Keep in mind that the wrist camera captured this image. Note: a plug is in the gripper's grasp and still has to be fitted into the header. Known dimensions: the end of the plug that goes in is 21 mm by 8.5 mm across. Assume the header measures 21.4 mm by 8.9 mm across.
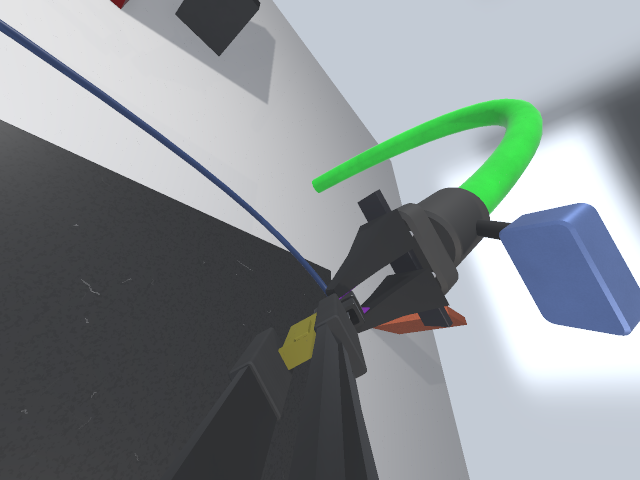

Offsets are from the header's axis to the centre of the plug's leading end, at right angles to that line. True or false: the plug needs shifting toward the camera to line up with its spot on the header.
False

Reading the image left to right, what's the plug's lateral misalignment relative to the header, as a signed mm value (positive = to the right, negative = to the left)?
-14.5 mm
